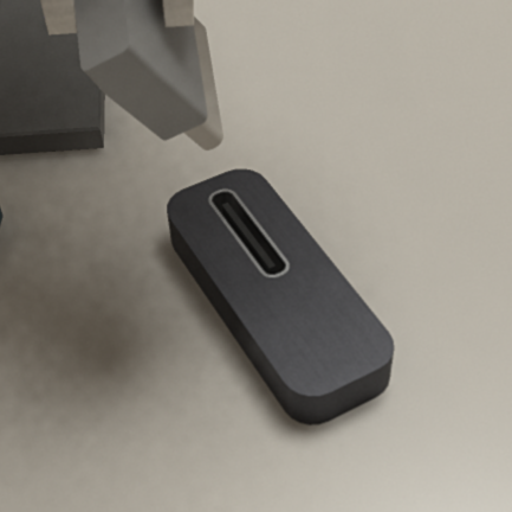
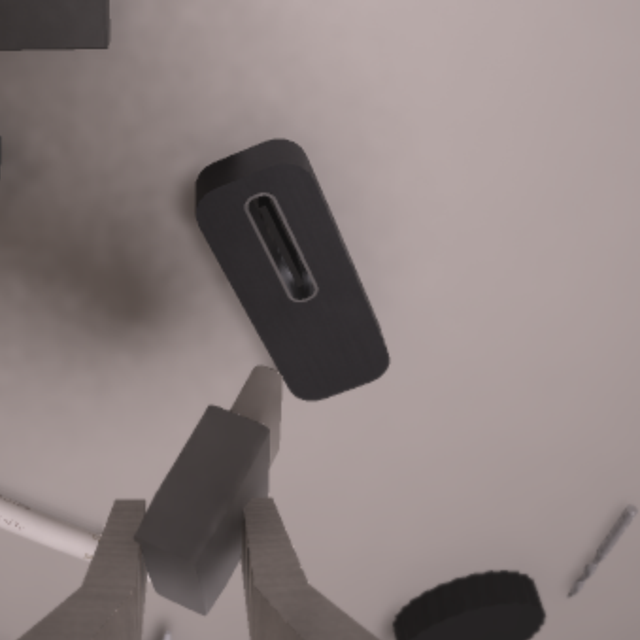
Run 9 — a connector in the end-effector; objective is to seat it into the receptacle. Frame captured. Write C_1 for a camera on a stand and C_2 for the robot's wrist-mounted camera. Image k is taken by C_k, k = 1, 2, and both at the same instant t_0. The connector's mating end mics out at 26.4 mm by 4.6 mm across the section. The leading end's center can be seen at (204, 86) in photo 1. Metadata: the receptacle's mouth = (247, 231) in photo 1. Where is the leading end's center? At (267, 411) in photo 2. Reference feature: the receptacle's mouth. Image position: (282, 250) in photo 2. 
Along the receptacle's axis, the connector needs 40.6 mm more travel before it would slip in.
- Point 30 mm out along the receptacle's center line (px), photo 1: (241, 121)
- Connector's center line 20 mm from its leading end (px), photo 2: (209, 518)
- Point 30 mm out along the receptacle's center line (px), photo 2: (302, 353)
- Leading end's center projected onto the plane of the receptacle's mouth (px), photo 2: (249, 261)
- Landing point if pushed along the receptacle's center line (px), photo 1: (218, 242)
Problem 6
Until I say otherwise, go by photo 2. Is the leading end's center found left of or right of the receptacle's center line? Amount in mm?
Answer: 6.7 mm left
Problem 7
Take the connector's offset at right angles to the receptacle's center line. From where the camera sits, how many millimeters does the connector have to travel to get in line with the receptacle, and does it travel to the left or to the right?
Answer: 6.7 mm, to the right
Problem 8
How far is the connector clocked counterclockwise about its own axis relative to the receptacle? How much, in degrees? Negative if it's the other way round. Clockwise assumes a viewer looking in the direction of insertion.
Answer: -24
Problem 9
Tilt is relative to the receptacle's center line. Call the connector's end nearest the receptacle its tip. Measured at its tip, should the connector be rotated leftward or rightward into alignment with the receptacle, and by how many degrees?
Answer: Leftward, 31°
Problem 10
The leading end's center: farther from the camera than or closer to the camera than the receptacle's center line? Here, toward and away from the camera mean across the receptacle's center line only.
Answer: Farther
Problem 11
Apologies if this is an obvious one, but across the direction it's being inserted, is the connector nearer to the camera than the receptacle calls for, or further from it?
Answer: further
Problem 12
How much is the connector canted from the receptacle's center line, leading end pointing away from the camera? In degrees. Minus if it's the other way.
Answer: -11
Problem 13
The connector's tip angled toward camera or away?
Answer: toward
